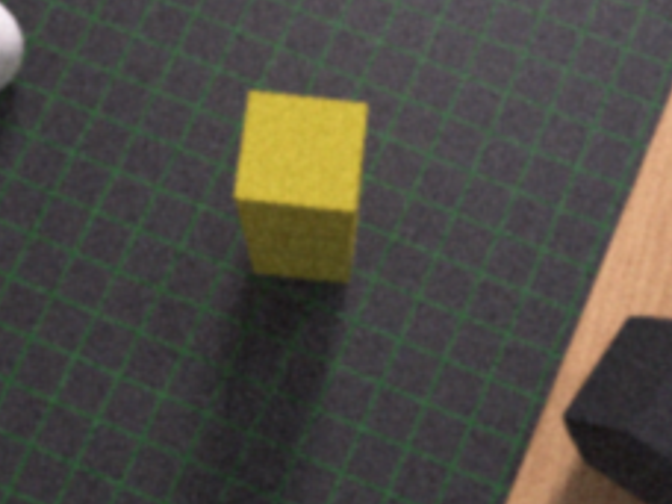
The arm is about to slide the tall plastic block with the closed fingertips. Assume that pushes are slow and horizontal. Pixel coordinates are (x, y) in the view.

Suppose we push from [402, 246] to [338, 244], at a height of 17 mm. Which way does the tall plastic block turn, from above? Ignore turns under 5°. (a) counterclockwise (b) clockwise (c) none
b
